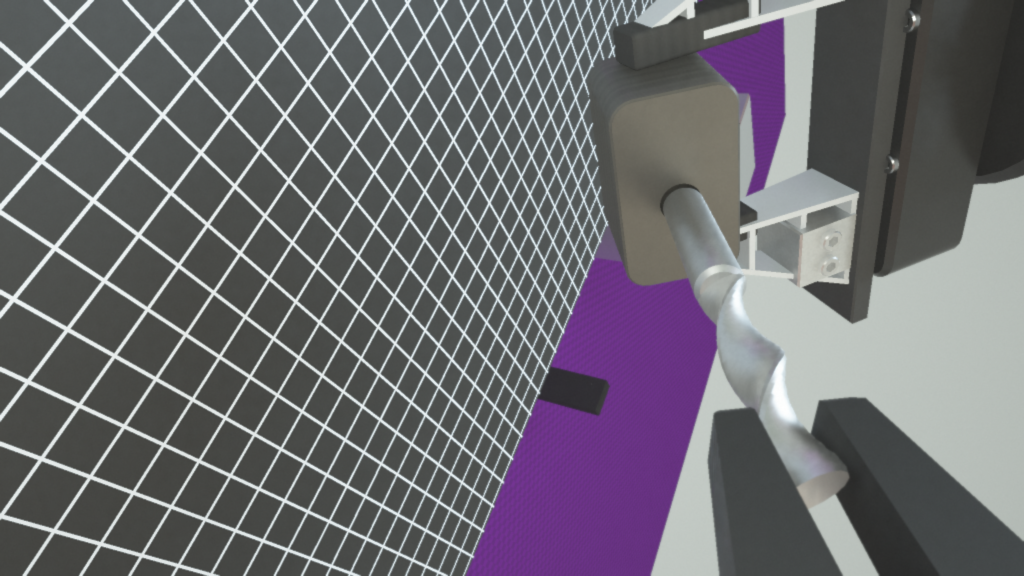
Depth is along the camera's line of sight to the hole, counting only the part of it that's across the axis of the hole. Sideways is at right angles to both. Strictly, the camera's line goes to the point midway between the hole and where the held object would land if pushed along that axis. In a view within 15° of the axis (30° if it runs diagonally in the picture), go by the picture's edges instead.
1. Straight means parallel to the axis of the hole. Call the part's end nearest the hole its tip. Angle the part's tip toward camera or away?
toward

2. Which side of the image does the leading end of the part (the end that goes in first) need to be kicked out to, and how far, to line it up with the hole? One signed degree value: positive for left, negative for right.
2°

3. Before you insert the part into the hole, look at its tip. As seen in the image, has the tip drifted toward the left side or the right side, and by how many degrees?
The right side, 2 degrees
